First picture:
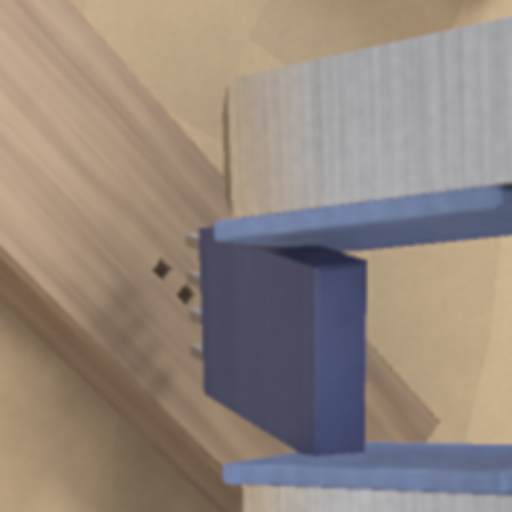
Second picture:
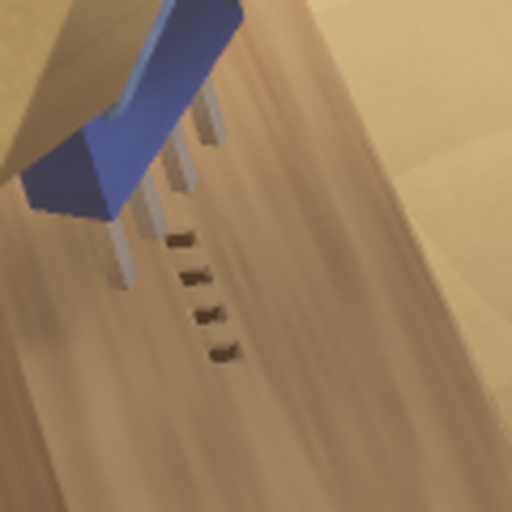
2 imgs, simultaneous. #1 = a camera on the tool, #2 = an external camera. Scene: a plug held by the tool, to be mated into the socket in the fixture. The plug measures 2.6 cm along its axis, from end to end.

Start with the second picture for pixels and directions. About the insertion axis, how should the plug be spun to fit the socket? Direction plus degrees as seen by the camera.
CCW 38.7°
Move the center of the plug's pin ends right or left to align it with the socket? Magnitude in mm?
right, 1.5 mm
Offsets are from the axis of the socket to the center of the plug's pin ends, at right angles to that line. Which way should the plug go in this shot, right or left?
It should go right.
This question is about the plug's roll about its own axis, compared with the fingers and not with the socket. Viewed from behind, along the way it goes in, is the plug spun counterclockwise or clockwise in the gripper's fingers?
counterclockwise
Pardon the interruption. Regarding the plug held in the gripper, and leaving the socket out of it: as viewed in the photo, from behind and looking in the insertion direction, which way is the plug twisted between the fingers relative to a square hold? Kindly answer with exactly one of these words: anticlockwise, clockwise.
anticlockwise
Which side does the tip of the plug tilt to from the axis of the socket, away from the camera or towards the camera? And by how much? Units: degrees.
away, 9.5°
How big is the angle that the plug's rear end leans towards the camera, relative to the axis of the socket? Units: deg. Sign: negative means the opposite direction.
9.5
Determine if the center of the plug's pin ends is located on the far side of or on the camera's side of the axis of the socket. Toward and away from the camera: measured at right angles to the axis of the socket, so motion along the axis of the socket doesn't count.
far side
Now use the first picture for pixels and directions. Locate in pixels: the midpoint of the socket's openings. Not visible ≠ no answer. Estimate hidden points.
(197, 307)
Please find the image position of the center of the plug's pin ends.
(193, 295)
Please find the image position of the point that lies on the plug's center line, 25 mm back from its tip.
(333, 360)
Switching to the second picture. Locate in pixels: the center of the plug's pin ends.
(169, 209)
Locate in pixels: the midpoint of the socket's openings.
(200, 293)
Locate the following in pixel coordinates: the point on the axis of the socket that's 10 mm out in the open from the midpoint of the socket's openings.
(200, 120)
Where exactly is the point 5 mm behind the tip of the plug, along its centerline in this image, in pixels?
(146, 134)
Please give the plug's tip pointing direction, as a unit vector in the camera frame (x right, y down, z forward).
[0.18, 0.74, 0.65]
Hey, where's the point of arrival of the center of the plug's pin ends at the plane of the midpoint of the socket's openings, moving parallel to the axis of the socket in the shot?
(170, 269)
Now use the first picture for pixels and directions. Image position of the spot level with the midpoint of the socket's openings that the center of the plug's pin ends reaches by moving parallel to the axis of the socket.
(174, 297)
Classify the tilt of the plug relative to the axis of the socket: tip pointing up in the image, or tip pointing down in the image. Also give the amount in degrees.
up, 14.3°
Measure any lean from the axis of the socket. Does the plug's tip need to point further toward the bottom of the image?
Yes
